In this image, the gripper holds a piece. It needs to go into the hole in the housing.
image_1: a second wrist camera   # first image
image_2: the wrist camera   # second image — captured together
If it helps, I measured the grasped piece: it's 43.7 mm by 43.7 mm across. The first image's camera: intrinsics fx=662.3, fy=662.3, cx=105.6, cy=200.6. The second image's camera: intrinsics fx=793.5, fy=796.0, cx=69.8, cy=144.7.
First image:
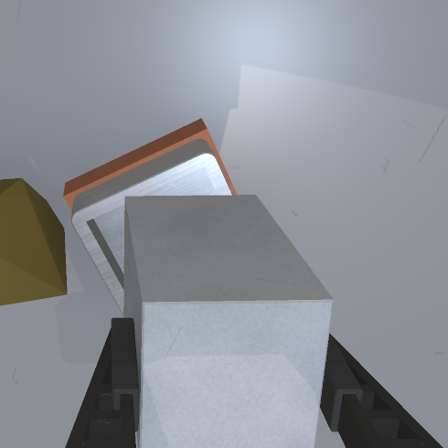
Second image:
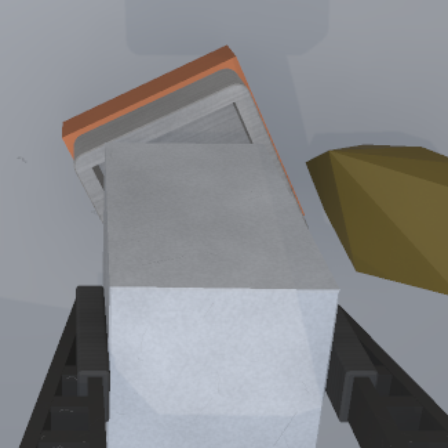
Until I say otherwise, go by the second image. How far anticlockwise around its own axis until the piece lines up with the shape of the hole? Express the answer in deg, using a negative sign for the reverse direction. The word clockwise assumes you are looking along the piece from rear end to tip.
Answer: 26
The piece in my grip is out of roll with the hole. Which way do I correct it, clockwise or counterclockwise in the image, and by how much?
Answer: Counterclockwise, by 26°.
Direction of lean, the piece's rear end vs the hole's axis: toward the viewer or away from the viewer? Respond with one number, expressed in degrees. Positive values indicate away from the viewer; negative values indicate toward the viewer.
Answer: 1
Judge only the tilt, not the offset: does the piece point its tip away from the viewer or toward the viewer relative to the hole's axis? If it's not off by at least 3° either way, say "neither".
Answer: neither
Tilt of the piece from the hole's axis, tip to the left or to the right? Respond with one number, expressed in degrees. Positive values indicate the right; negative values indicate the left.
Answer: 2
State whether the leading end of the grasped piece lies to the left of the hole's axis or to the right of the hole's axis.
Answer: Left
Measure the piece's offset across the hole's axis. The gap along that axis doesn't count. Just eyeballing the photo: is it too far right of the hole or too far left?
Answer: It's too far left.
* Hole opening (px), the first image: (171, 247)
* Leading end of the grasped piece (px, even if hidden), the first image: (187, 255)
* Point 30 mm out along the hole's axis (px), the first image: (180, 289)
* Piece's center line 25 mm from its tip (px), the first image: (199, 288)
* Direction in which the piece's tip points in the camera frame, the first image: [-0.03, -0.33, 0.94]
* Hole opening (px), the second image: (193, 199)
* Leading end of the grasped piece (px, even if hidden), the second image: (179, 213)
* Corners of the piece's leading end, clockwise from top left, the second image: (106, 143), (261, 145), (248, 279), (104, 277)
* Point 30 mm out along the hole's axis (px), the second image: (209, 247)
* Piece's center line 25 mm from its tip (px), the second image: (189, 257)
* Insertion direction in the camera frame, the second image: [0.00, -0.35, 0.94]
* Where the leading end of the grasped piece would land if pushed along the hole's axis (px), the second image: (176, 202)
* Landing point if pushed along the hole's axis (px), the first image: (185, 245)
